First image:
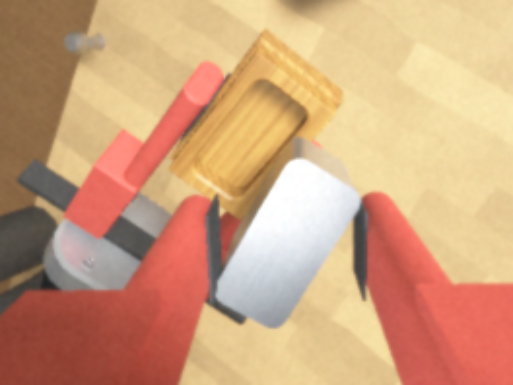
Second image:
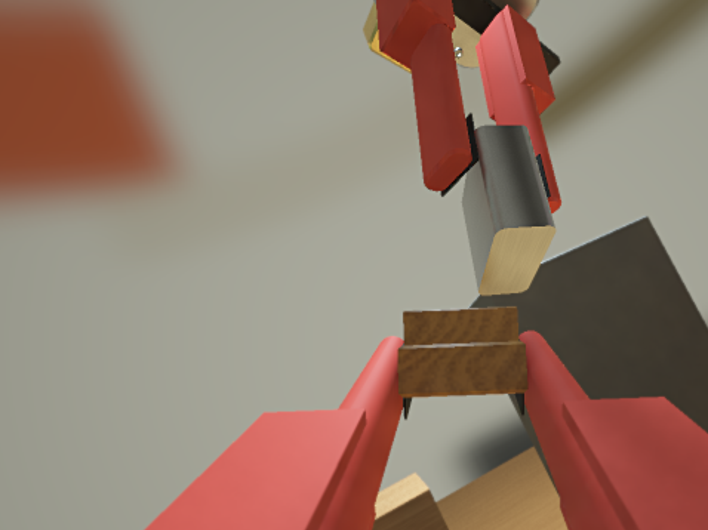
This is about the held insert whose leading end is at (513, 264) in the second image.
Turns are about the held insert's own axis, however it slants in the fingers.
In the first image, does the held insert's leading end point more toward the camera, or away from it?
Away

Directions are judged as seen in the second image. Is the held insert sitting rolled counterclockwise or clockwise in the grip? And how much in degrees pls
Counterclockwise, 32°

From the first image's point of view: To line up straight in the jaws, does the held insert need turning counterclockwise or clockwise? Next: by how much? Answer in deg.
Counterclockwise, 32°

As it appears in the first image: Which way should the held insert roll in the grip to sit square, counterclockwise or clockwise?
Counterclockwise
